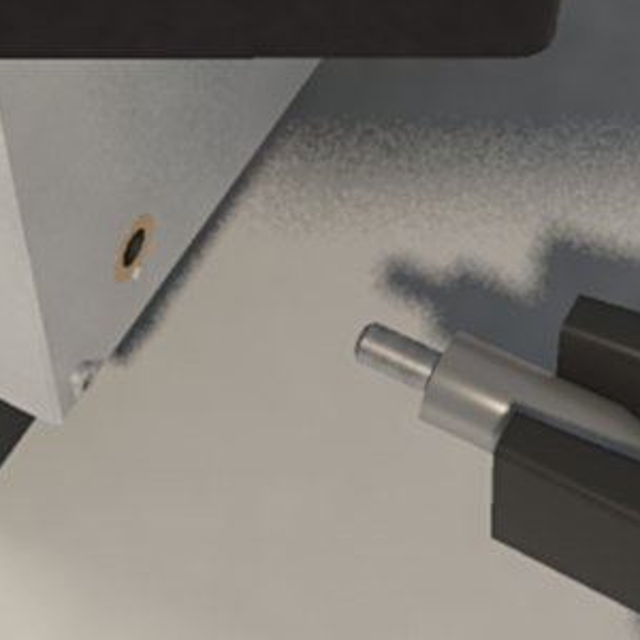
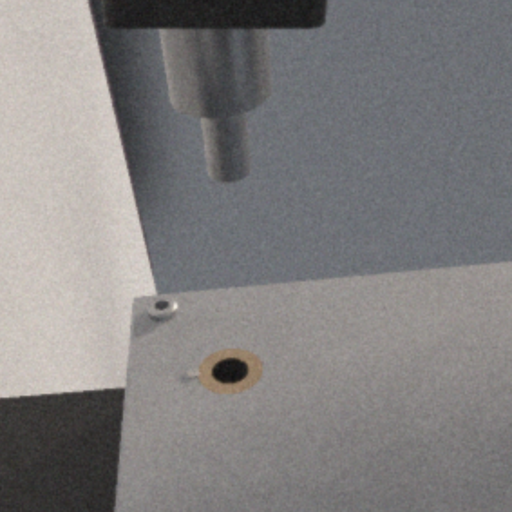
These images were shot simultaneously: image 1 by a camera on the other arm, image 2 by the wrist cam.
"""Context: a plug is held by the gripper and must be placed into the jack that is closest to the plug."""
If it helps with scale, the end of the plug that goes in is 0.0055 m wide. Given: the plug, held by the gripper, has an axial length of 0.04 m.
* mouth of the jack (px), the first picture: (133, 247)
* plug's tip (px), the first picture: (361, 339)
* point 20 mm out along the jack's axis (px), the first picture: (265, 309)
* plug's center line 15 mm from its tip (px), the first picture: (469, 389)
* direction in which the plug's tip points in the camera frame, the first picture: [-0.87, -0.41, 0.28]
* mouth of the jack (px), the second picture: (230, 370)
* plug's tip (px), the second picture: (230, 175)
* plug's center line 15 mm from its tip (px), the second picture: (217, 58)
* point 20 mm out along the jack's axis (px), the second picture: (215, 265)
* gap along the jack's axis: 34 mm
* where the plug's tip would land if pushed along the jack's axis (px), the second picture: (251, 369)
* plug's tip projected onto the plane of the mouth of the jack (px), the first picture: (132, 232)
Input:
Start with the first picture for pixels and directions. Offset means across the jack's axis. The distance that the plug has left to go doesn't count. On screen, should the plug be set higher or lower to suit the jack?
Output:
lower
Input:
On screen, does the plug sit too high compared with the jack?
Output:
Yes
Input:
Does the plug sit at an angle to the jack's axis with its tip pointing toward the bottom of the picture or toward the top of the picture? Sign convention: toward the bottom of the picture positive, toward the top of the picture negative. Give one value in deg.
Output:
0
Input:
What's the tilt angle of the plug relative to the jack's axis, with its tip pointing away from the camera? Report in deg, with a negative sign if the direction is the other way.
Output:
0
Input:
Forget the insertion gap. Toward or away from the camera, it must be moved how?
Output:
Away from the camera
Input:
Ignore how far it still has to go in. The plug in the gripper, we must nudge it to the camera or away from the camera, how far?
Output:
Away from the camera, 3 mm.
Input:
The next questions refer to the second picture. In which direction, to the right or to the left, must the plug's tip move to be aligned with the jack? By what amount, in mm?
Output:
left, 3 mm
